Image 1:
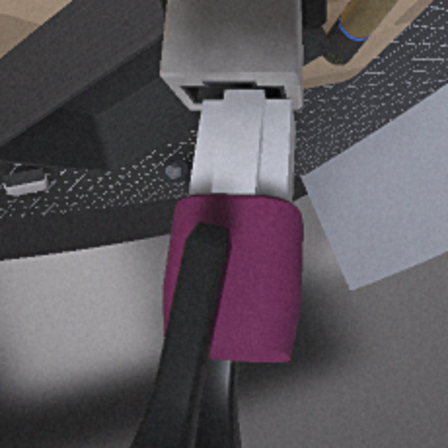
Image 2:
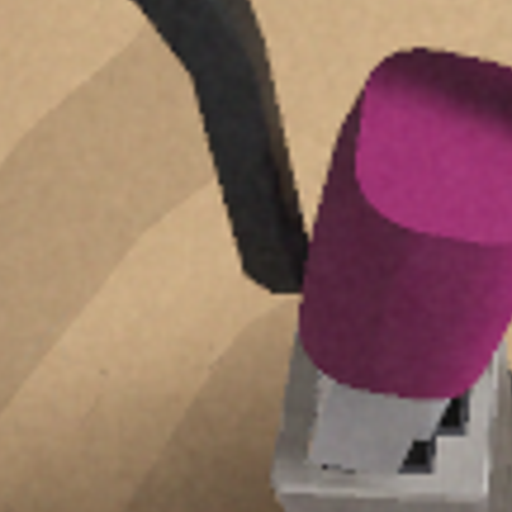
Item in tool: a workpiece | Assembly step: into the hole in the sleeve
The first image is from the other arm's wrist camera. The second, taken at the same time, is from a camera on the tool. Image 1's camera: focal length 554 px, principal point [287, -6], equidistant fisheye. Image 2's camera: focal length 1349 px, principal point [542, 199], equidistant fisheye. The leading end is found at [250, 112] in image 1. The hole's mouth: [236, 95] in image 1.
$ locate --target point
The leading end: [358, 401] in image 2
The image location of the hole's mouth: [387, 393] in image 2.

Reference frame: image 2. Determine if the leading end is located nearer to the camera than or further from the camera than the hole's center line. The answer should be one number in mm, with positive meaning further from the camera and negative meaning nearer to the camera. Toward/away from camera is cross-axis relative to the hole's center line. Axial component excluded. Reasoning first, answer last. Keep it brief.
Image 2: leading end at [358, 401], hole at [387, 393]
Image 1: leading end at [250, 112], hole at [236, 95]
Let g be the gap along the axis, d the offset away from image 2's camera, and s the offset to the right in image 2
s ≈ -2.3 mm
In image 2 it looks 0.1 mm out along the axis: 0.5 g + 0.87 d + 0.02 s = 0.1
In image 1 it looks 2.2 mm out along the axis: 0.96 g + 0.15 d - 0.24 s = 2.2
Solving: g = 1.9 mm, d = -0.9 mm
Answer: -0.9

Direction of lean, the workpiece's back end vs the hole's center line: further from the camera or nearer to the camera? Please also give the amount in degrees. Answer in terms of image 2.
7° nearer

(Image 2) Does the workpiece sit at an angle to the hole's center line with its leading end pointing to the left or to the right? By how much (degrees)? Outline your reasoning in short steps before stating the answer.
Leading end at [358, 401]
30 mm back along its center line: [449, 164]
If it were straight, that would be at [276, 149]
The difference has a component of 161.3 px to the right
At about 17.67 px/mm, that's 161.3 / 17.67 = 9.1 mm
Its back end leans asin(9.1 / 30) = 18° that way, so its leading end points to the left
Answer: 18° left

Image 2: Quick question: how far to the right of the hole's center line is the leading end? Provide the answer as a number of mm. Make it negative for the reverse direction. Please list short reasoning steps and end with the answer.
Leading end at [358, 401], hole at [387, 393]
Gap along the axis ≈ 1.9 mm
Pushed straight in, it lands at [362, 412]
Its miss has a component of 30.2 px to the left
Scale that way ≈ 13.1 px/mm
Offset = 30.2 / 13.1 = 2.3 mm
Answer: -2.3
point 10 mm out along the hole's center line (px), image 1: [233, 169]
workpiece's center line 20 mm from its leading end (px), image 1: [237, 253]
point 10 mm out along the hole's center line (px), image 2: [367, 325]
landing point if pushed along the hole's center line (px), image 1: [250, 99]
